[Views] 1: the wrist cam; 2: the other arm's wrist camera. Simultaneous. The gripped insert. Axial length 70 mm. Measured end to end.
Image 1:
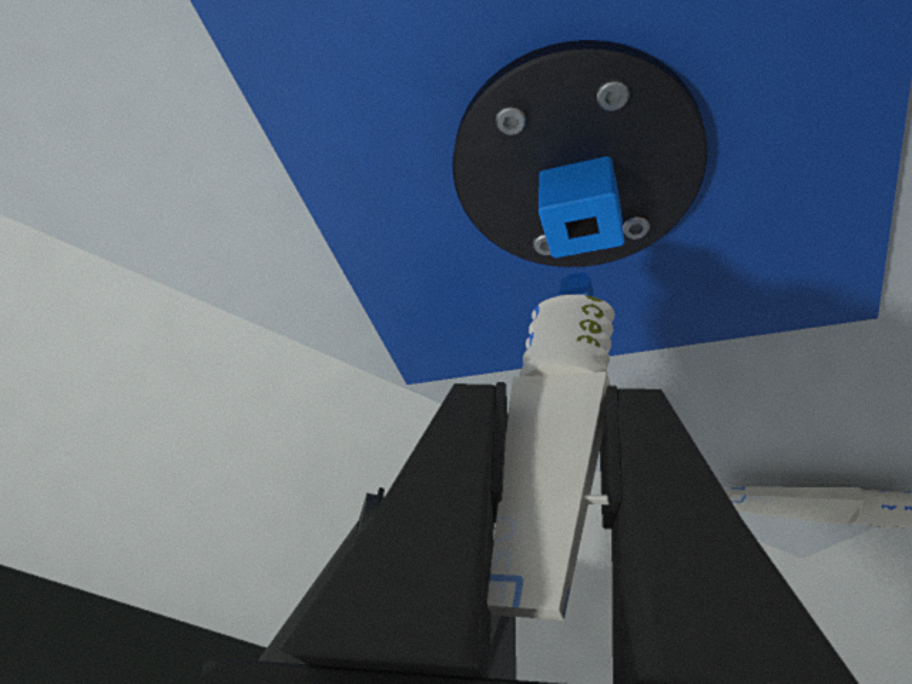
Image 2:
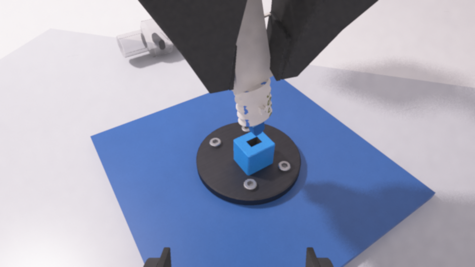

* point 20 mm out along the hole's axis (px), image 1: (585, 294)
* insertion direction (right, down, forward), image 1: [0.09, -0.73, 0.68]
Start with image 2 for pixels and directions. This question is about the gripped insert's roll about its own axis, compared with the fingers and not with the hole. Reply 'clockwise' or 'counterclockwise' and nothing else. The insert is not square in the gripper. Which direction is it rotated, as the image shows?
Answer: counterclockwise
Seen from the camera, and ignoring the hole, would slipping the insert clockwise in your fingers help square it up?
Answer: Yes
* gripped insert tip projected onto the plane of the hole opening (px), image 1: (577, 245)
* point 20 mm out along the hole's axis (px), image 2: (255, 109)
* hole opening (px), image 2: (254, 141)
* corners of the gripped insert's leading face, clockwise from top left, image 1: (570, 273), (585, 272), (587, 279), (572, 280)
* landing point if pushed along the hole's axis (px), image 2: (256, 148)
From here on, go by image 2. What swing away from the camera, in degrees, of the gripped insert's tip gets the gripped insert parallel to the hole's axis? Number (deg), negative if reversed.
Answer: -3.3
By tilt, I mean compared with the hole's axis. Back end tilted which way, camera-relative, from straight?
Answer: Toward the camera.
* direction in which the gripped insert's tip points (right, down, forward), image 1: [0.22, -0.72, 0.66]
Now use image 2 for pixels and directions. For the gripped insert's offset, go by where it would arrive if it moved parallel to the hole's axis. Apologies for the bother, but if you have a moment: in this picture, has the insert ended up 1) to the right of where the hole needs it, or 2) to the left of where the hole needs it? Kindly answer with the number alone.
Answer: 1
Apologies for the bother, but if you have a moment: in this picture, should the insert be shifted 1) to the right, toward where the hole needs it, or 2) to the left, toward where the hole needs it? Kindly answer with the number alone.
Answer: 2
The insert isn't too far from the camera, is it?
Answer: No, it isn't.
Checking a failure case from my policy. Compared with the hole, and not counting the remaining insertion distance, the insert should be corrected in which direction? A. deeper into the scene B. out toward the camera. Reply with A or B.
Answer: A
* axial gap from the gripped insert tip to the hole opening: 9.8 mm
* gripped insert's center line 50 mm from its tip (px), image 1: (544, 489)
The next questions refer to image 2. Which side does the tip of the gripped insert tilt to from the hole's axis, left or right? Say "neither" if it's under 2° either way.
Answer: right
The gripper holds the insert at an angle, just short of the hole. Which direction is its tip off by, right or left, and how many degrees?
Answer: Right, 6.8 degrees
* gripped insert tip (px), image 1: (578, 276)
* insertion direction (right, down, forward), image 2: [0.00, 0.73, 0.69]
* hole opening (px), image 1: (582, 228)
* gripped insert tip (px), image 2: (257, 133)
